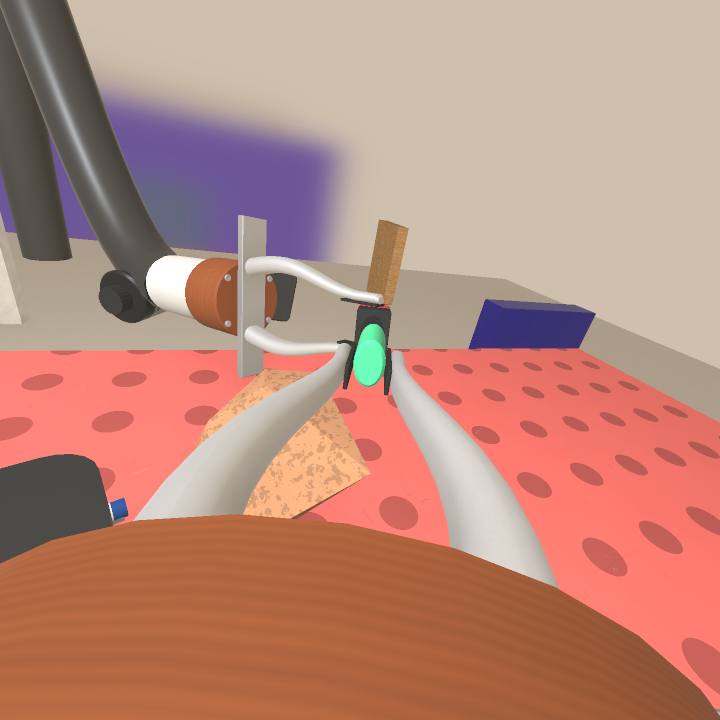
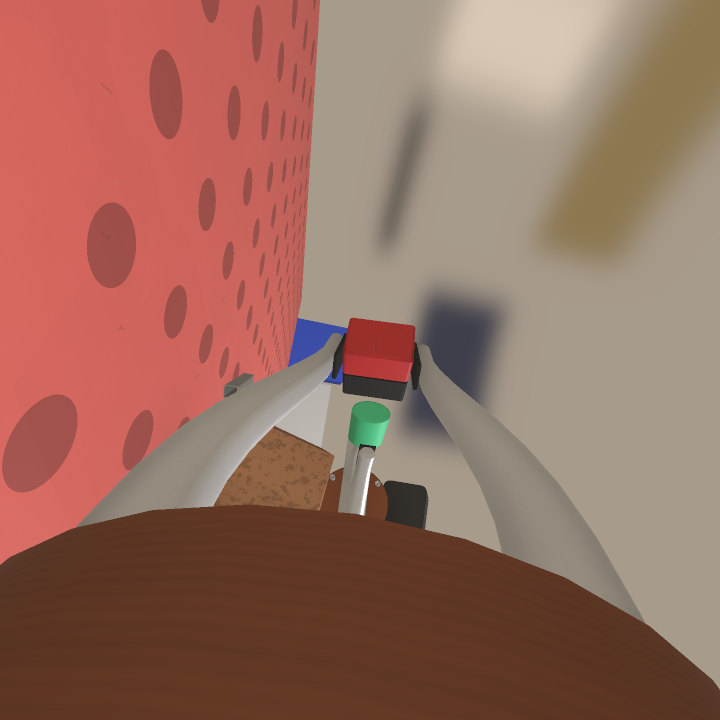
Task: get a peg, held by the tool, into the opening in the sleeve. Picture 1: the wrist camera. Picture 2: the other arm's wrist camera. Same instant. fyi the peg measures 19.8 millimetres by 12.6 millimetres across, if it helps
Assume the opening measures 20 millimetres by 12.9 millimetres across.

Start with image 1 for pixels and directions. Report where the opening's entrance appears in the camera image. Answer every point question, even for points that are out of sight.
(372, 333)

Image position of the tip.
(372, 343)

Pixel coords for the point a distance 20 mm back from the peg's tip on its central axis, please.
(370, 355)

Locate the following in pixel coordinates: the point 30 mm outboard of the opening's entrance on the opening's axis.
(371, 345)

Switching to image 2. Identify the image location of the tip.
(371, 410)

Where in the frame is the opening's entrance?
(374, 379)

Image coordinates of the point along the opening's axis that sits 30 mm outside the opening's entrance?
(370, 413)

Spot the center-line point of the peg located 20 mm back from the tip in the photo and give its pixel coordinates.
(367, 429)

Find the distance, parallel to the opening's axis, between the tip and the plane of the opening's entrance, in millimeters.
27.8 mm

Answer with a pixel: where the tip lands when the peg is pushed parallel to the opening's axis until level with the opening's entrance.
(376, 379)

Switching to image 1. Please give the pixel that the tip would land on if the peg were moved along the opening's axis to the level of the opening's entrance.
(372, 332)

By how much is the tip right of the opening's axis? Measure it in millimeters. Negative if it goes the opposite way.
0.5

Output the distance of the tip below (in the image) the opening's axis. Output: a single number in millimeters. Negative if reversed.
-0.5

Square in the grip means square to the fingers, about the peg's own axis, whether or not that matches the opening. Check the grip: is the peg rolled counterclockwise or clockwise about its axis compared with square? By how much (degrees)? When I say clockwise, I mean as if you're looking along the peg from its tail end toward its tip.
2° counterclockwise

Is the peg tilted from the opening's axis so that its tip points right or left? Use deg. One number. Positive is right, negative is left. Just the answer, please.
1

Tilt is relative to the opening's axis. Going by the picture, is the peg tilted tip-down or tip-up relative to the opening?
tip-up

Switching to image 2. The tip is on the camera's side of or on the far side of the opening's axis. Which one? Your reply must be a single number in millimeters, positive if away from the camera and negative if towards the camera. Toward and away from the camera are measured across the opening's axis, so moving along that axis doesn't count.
0.5

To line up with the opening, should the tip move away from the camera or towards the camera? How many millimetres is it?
0.5 mm towards
